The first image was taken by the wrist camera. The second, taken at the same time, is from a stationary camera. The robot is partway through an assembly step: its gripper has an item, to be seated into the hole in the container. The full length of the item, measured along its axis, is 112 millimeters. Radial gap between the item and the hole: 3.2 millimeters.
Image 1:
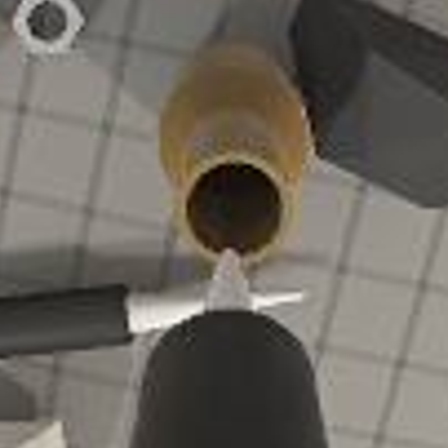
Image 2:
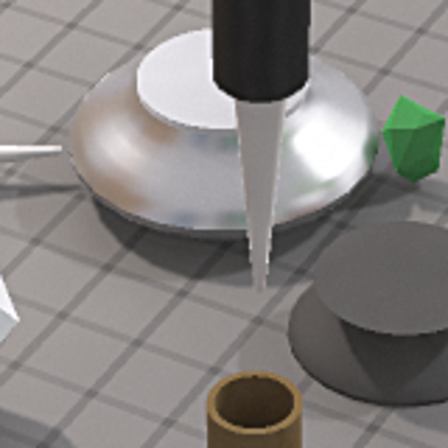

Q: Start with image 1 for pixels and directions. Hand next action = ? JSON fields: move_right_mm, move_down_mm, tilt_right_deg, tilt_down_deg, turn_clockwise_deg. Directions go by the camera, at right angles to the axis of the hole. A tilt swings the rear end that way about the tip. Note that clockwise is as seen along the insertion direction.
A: {"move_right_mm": 1.2, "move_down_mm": 0.0, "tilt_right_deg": 0, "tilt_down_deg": -1, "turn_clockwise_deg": 0}
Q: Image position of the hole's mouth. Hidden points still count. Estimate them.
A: [234, 210]
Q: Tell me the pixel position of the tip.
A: [228, 256]
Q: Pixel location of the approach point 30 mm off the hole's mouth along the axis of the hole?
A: [236, 252]
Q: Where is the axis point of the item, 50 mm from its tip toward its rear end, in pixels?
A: [228, 372]
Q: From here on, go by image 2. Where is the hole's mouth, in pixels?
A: [254, 402]
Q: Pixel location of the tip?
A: [259, 289]
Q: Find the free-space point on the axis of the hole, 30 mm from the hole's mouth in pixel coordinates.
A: [254, 298]
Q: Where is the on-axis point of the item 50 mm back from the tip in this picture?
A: [260, 96]
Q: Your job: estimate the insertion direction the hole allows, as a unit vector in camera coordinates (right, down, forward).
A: [0.04, 0.70, 0.72]
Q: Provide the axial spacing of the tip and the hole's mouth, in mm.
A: 33 mm
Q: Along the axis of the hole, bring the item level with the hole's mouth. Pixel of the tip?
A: [259, 403]
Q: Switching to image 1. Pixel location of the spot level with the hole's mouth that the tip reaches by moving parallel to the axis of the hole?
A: [228, 210]
